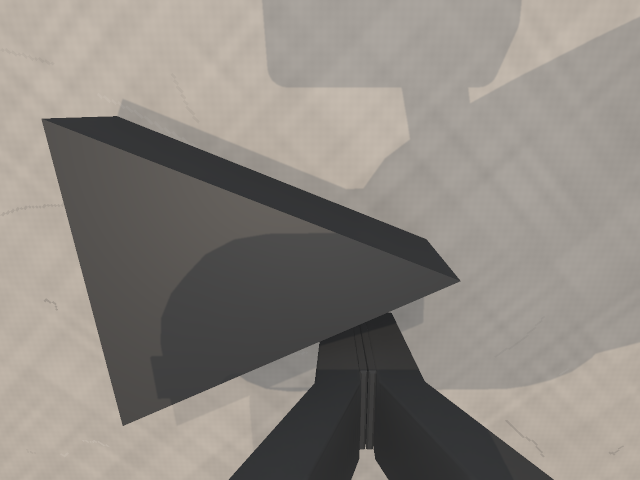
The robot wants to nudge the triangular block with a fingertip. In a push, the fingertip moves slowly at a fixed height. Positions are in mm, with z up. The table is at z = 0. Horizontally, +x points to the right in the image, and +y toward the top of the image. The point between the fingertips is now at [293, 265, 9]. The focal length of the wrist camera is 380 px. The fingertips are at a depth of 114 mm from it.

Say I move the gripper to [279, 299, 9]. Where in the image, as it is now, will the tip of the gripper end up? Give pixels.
[307, 238]

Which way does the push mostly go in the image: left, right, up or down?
up

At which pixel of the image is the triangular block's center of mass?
[226, 265]

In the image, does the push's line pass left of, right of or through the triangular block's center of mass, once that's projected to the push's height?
Right of it

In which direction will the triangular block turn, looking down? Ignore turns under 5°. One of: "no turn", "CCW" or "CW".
CCW
